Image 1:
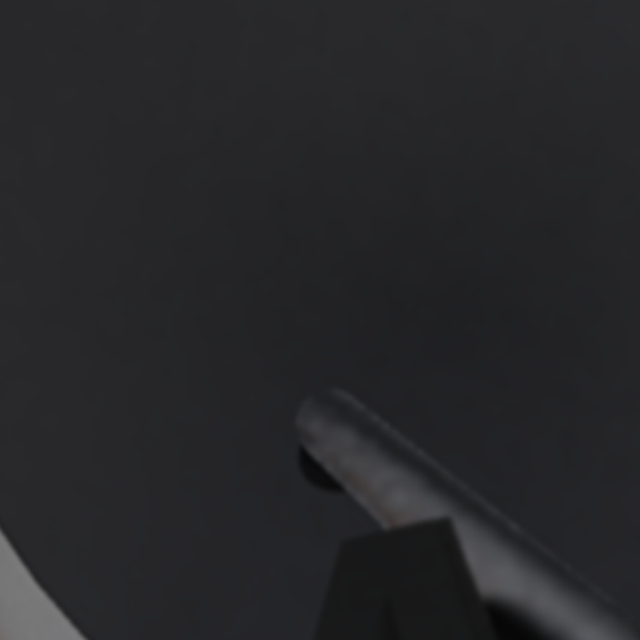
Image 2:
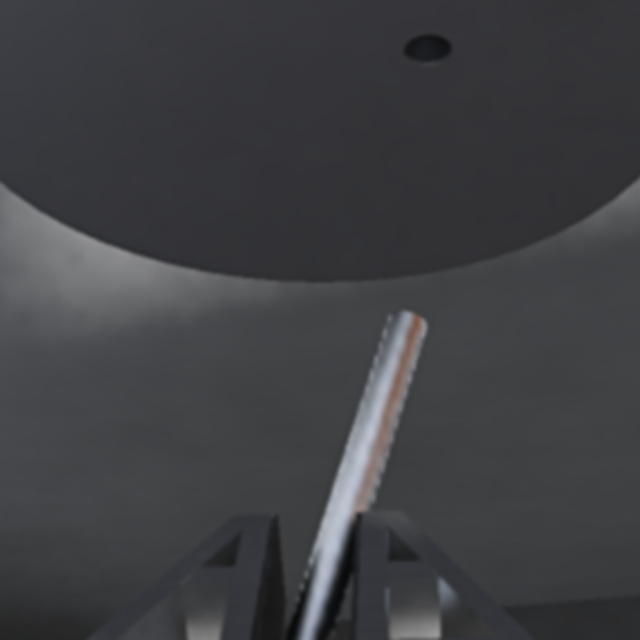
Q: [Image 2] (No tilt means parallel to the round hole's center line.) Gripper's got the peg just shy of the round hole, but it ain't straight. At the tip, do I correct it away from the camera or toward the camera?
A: Toward

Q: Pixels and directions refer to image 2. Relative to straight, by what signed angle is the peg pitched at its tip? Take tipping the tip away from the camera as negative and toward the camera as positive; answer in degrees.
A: -7°

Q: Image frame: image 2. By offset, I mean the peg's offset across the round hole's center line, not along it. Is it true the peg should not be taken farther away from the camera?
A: Yes

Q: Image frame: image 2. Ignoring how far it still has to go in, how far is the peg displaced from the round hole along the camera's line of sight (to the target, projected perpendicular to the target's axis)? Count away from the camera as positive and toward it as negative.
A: +10.8 mm

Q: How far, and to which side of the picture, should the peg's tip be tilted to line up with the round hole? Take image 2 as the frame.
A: 17° to the left

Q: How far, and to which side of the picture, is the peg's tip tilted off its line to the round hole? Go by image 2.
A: 17° to the right

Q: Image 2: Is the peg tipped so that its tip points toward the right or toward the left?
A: Its tip points toward the right.

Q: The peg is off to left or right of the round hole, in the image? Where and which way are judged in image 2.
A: Left

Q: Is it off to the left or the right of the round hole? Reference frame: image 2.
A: left

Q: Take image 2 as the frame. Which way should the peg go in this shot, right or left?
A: It should go right.
